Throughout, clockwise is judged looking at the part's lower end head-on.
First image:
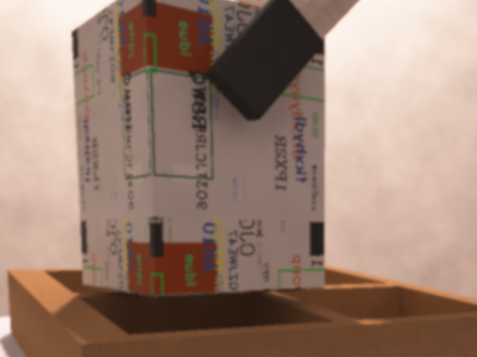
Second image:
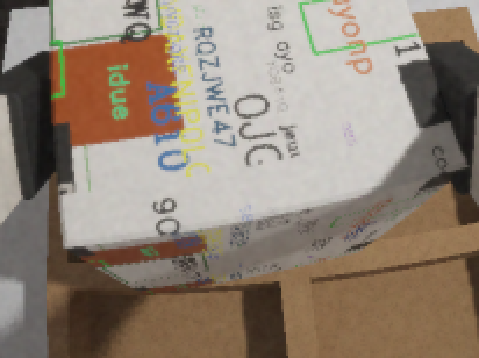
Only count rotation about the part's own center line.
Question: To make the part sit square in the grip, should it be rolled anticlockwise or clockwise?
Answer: Anticlockwise
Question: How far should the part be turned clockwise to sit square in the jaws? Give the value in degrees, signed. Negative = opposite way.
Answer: -11.7
